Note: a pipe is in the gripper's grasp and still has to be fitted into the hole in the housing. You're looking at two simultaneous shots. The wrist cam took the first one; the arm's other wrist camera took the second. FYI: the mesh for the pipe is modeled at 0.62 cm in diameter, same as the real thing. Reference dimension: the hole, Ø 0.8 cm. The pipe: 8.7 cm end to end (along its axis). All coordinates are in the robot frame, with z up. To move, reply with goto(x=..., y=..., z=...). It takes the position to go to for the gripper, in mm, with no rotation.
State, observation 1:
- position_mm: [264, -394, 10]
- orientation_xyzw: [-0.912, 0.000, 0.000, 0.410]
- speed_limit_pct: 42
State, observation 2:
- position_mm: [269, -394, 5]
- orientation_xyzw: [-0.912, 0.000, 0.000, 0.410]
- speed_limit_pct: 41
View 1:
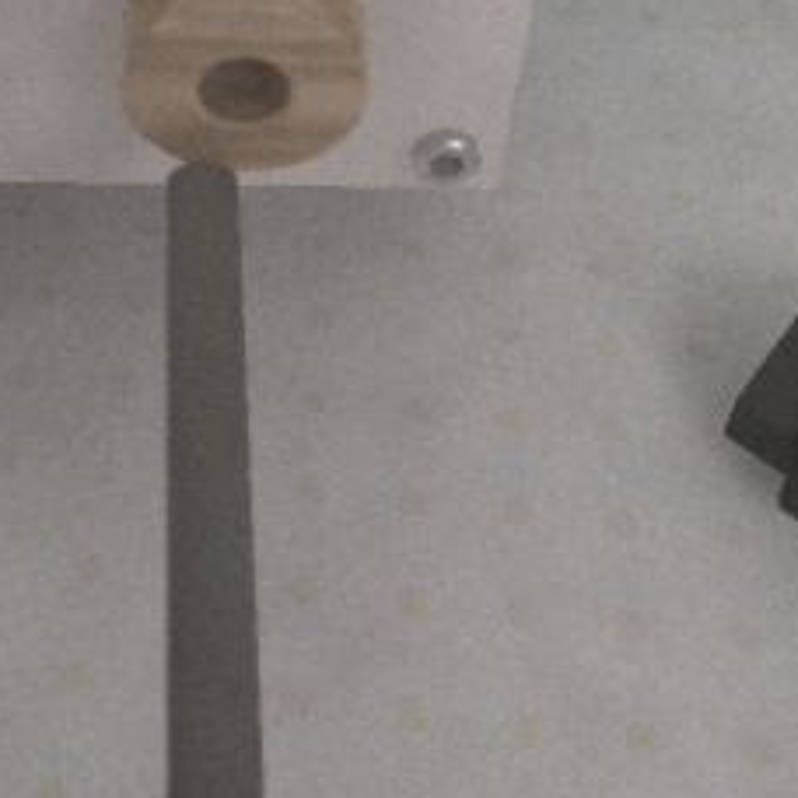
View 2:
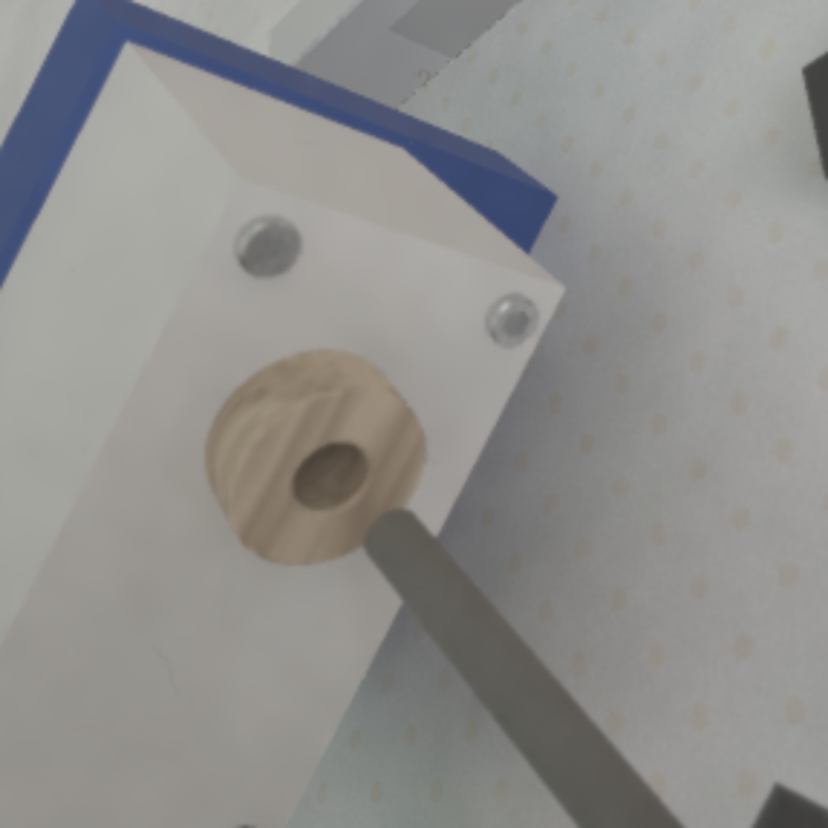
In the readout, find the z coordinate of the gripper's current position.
5 mm
